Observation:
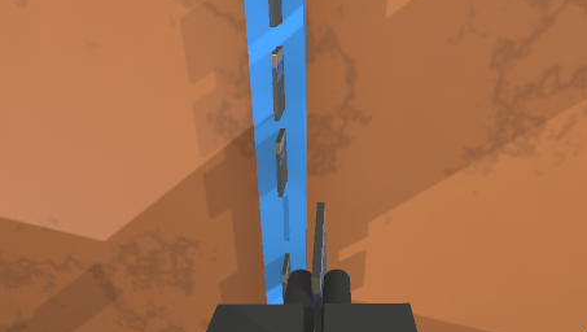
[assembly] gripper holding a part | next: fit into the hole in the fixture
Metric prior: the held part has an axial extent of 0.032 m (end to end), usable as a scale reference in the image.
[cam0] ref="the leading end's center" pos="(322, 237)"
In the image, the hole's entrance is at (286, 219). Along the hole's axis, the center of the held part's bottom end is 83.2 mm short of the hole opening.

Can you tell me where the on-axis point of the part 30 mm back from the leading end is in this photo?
(318, 310)
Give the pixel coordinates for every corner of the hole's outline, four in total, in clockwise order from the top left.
(282, 196), (288, 196), (289, 240), (284, 240)
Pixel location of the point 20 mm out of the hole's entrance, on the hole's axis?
(281, 238)
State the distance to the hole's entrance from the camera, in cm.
21.9 cm
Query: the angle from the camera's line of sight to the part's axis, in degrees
36°
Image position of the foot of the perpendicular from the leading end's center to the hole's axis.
(262, 330)
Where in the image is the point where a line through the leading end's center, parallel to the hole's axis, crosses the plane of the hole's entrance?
(327, 147)
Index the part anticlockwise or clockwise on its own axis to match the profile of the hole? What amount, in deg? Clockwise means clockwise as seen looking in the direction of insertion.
clockwise, 2°
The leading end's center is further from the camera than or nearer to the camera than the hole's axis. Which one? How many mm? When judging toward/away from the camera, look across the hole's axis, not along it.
nearer, 39.7 mm
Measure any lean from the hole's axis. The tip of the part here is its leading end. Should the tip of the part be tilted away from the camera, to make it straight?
Yes
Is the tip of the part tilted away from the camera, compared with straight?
No
